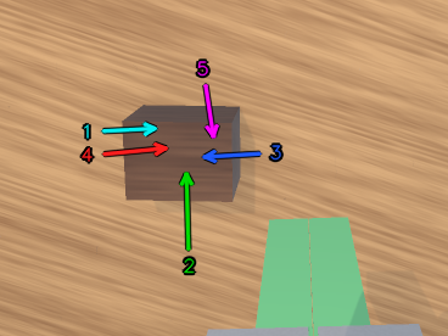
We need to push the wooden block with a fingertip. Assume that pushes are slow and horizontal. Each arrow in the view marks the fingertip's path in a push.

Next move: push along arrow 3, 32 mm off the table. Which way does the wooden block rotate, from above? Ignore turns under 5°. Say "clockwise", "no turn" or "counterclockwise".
no turn
